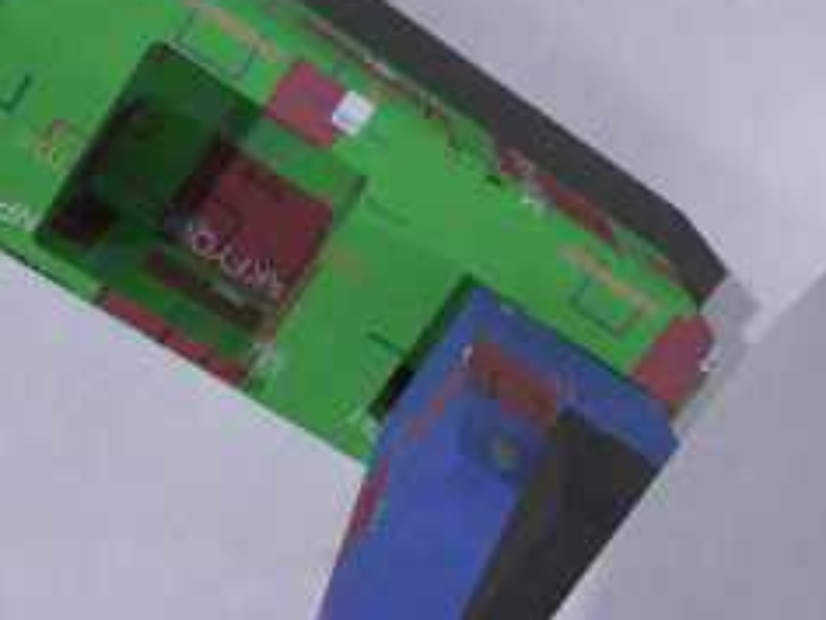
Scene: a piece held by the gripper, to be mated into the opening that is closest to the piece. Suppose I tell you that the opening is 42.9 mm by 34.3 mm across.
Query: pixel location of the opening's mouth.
(506, 401)
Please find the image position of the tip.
(522, 414)
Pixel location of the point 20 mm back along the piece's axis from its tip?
(523, 451)
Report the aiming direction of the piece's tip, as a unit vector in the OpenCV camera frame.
[-0.04, -0.21, 0.98]
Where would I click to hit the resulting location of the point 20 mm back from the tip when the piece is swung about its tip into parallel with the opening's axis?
(529, 463)
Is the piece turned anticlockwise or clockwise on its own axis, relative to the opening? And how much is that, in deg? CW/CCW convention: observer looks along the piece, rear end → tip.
1° anticlockwise
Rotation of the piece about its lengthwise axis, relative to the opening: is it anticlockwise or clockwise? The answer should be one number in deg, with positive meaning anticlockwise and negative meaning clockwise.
1
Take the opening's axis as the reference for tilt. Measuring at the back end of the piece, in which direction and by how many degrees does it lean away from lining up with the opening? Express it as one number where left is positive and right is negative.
+2°
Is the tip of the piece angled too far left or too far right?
Too far right
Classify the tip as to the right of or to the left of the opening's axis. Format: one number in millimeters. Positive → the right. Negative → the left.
2.5
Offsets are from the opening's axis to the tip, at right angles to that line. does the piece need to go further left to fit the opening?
yes
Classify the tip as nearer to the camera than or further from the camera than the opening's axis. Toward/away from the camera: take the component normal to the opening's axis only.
Nearer
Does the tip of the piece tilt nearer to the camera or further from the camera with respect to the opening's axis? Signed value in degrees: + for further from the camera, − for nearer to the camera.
6
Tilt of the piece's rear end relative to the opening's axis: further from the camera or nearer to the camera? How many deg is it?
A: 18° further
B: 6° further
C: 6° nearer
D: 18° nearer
C
